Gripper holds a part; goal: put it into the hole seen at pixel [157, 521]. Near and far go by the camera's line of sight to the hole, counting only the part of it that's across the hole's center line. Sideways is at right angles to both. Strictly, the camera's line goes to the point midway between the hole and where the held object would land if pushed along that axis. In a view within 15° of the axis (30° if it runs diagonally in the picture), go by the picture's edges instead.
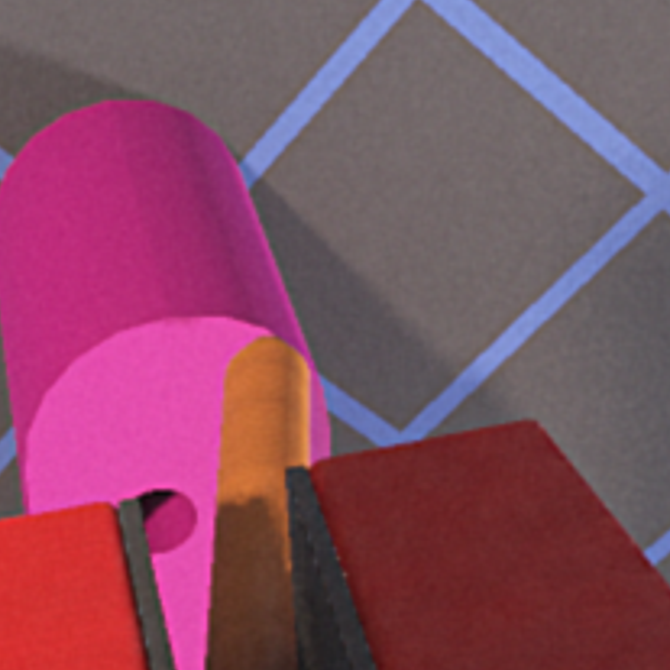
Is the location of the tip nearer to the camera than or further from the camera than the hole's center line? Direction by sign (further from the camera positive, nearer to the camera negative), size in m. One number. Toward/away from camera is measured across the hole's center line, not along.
-0.011
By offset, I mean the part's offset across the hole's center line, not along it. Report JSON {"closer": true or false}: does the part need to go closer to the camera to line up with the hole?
{"closer": false}
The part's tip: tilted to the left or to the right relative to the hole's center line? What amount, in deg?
right, 11.1 deg
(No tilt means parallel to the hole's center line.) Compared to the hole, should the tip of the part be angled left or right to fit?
Left.
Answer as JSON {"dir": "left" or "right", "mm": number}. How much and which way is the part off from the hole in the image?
{"dir": "right", "mm": 9}
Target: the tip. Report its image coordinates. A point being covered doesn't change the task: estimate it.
[267, 351]
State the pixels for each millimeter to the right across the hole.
16.5
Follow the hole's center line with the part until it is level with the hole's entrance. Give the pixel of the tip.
[259, 329]
